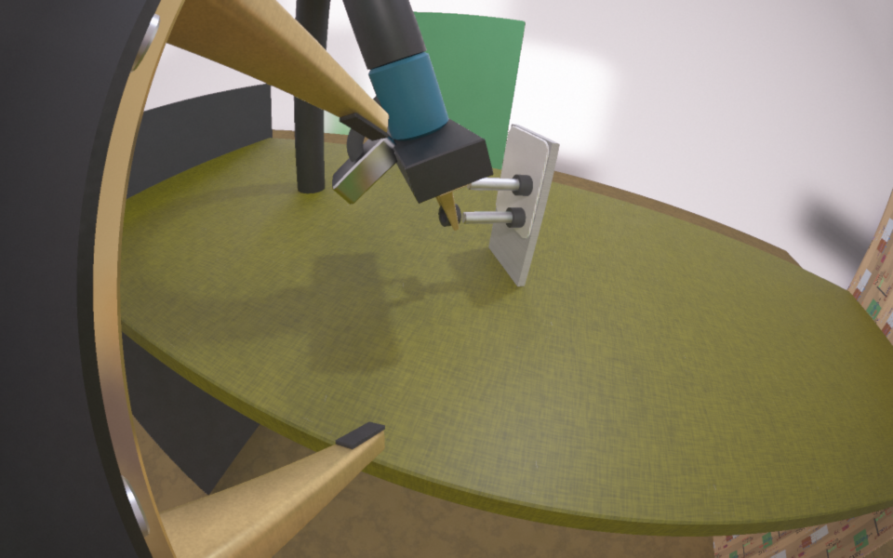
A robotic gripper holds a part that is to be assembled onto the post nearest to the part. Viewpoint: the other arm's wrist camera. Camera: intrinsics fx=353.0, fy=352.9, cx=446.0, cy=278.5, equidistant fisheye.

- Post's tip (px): (463, 217)
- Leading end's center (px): (455, 214)
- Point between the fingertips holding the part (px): (451, 222)
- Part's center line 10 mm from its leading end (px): (446, 215)
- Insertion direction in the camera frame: [0.95, -0.07, 0.29]
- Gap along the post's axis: 7.4 mm
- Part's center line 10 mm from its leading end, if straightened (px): (445, 214)
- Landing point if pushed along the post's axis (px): (463, 214)
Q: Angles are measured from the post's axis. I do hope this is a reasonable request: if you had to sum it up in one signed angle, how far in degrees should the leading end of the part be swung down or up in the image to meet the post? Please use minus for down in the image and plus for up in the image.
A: -5°
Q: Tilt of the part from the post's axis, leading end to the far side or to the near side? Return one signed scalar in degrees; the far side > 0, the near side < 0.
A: +10
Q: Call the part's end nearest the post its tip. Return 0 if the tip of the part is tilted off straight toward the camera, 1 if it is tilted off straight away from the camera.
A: 1
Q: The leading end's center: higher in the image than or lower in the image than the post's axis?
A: Higher
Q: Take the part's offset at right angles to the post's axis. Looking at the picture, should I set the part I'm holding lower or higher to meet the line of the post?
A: lower
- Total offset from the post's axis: 3.6 mm
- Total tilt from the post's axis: 11°
